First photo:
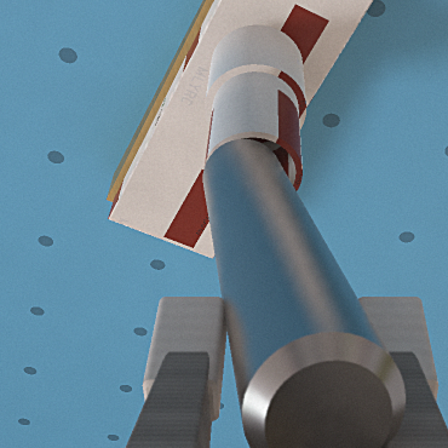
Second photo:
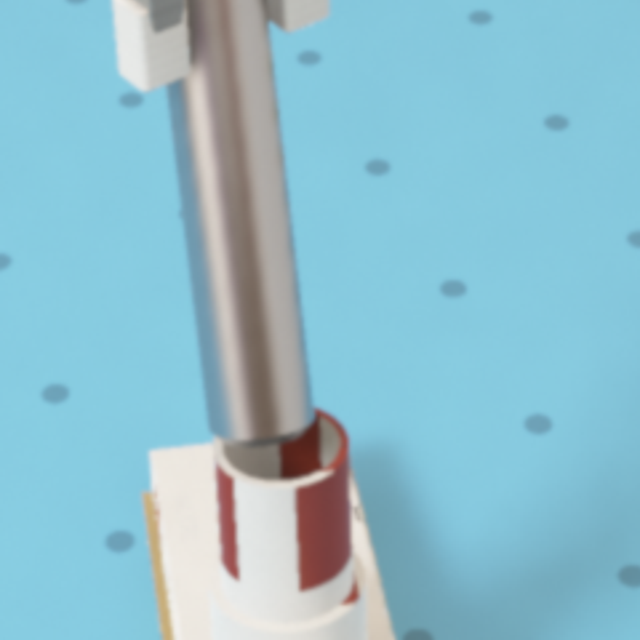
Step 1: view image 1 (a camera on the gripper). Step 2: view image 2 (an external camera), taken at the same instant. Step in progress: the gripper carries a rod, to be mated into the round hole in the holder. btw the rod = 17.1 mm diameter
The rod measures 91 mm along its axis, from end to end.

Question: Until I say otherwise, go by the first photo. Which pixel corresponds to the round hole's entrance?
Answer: (253, 173)
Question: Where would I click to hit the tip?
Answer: (241, 175)
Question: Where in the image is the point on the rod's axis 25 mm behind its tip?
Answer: (254, 211)
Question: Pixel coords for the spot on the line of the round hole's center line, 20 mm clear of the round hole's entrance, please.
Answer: (251, 231)
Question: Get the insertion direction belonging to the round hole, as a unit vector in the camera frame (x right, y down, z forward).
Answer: [-0.02, -0.51, 0.86]
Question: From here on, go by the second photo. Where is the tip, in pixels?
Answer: (263, 433)
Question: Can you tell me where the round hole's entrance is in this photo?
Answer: (281, 444)
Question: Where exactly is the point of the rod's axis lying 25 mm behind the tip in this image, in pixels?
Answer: (244, 282)
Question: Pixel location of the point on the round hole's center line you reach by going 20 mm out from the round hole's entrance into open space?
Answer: (276, 343)
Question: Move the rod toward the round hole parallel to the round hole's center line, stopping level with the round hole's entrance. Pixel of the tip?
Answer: (263, 446)
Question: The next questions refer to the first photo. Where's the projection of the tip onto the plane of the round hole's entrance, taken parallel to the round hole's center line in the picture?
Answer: (242, 168)
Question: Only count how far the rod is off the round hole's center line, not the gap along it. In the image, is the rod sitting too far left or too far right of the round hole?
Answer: Left
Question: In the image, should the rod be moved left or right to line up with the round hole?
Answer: Right
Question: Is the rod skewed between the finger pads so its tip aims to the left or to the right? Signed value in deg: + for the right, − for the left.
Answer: -9
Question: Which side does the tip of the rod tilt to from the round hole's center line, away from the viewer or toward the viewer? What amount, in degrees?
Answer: 20 degrees away
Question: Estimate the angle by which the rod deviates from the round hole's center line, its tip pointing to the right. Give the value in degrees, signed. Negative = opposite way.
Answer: -7
